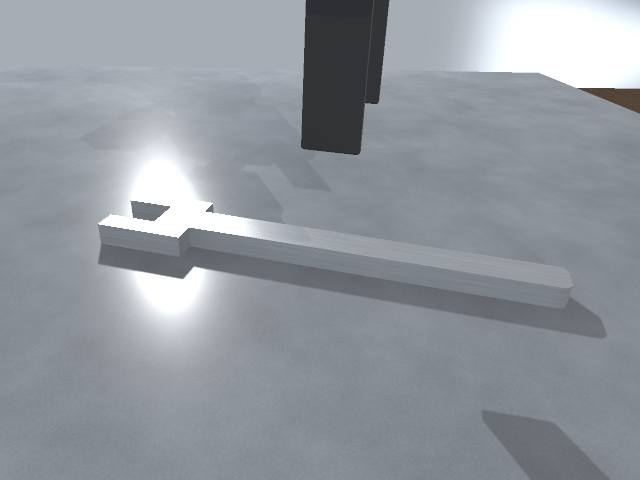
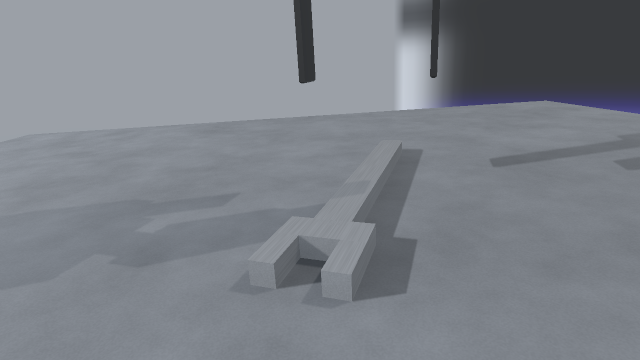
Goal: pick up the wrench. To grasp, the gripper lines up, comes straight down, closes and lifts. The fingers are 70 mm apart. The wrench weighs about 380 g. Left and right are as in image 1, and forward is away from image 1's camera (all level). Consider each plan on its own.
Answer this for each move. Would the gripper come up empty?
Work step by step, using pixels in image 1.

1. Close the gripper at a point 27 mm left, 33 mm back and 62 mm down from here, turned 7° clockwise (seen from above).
Open fingertips: [237, 337] and [302, 248]
Their height above the table: 7 mm
Way in: a finger hits the wrench at [323, 243].
Answer: Yes.

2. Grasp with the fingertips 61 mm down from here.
Open fingertips: [322, 289] and [346, 217]
Their height above the table: 7 mm
Way in: clear.
The fingers overlap it by 3 mm from their tips.
Width at the pads: 18 mm
Once gripped, the pads press on it head-on.
Weight: about 380 g
Center of mass: [307, 246], 15 mm horizontally from the middle of where it's gripped
The pads can hold that.
Answer: No.

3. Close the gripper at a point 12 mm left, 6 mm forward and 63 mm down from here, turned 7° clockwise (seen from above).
Open fingertips: [284, 283] and [331, 216]
Their height above the table: 5 mm
Way in: clear.
The fingers overlap it by 5 mm from their tips.
Width at the pads: 19 mm
Once gripped, the pads press on it head-on.
Weight: about 380 g
Center of mass: [307, 246], 2 mm horizontally from the middle of where it's gripped
The pads can hold that.
Answer: No.

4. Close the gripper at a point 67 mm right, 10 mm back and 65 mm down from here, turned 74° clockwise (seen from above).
Open fingertips: [405, 273] and [550, 272]
Their height above the table: 4 mm
Way in: a finger hits the wrench at [397, 250].
Answer: Yes.

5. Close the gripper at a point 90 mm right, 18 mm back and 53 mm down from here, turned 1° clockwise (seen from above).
Open fingertips: [554, 306] and [529, 226]
Their height above the table: 16 mm
Way in: clear.
Between the pads: nothing. They close 5 mm short of it.
Answer: Yes.

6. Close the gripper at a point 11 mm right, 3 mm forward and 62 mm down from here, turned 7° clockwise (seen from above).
Open fingertips: [338, 287] and [373, 219]
Their height above the table: 6 mm
Way in: clear.
The fingers overlap it by 4 mm from their tips.
Width at the pads: 19 mm
Once gripped, the pads press on it head-on.
Weight: about 380 g
Center of mass: [307, 246], 24 mm horizontally from the middle of where it's gripped
The pads can hold that.
Answer: No.

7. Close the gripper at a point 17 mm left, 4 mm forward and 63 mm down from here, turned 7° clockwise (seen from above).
Open fingertips: [273, 283] and [322, 216]
Their height above the table: 6 mm
Way in: clear.
The fingers overlap it by 5 mm from their tips.
Width at the pads: 19 mm
Once gripped, the pads press on it head-on.
Weight: about 380 g
Center of mass: [307, 246], 3 mm horizontally from the middle of where it's gripped
The pads can hold that.
Answer: No.

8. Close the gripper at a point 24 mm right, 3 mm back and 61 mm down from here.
Open fingertips: [381, 295] and [392, 221]
Their height above the table: 8 mm
Way in: clear.
The fingers overlap it by 3 mm from their tips.
Width at the pads: 18 mm
Once gripped, the pads press on it head-on.
Weight: about 380 g
Center of mass: [307, 246], 39 mm horizontally from the middle of where it's gripped
The pads can hold that.
Answer: No.
